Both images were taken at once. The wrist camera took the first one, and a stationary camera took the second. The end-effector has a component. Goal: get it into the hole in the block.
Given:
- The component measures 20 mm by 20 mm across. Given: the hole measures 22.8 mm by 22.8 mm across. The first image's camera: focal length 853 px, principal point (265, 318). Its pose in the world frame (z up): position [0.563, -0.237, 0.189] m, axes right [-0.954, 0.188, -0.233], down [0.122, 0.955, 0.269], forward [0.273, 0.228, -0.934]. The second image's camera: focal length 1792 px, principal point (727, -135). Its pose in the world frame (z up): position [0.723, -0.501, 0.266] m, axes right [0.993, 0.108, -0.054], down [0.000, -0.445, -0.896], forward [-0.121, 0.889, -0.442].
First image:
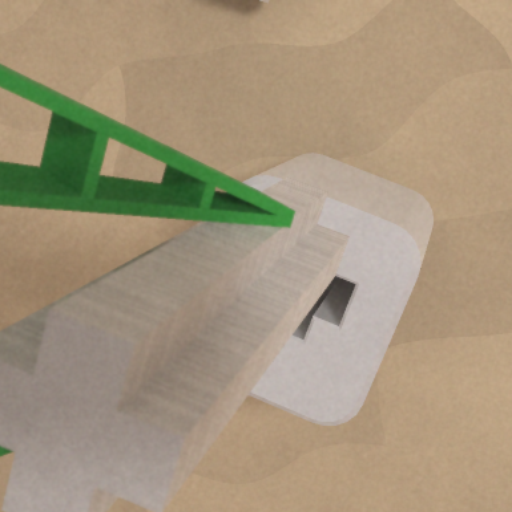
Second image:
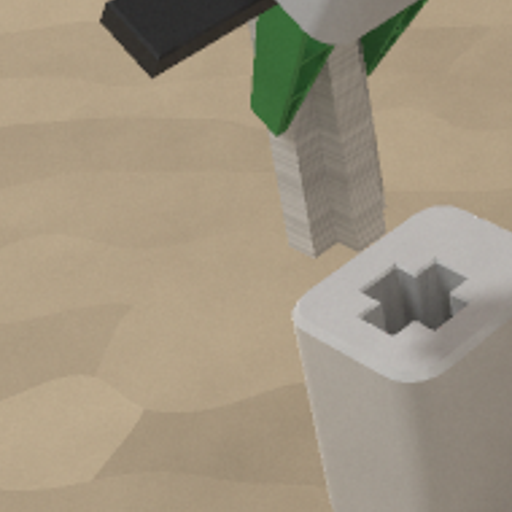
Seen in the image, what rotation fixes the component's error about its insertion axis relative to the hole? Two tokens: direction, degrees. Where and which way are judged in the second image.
clockwise 1.6
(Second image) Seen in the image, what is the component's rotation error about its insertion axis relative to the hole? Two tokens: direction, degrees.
anticlockwise 1.6
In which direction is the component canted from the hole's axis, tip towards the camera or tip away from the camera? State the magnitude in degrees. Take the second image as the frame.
towards, 0.1°
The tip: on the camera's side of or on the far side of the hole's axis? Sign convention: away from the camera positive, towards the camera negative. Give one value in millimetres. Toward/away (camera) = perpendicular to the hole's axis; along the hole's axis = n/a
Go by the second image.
-12
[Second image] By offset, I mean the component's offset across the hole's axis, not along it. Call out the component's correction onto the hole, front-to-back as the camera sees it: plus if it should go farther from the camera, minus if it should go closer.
+12 mm
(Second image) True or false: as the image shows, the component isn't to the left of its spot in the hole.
False
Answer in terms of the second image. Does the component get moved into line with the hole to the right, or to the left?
right
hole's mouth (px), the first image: (298, 286)
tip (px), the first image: (290, 236)
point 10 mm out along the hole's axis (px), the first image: (289, 297)
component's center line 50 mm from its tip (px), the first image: (204, 311)
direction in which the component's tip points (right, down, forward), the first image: [0.24, -0.28, 0.93]
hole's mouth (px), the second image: (414, 295)
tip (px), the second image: (338, 226)
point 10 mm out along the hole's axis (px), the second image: (408, 259)
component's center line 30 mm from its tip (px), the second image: (317, 104)
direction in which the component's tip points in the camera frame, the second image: [0.04, 0.90, 0.44]
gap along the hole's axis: 31 mm
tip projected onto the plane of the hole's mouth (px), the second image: (360, 343)
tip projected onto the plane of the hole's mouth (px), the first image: (320, 210)
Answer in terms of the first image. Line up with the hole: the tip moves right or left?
left
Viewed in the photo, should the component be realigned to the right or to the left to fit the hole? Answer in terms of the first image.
Left
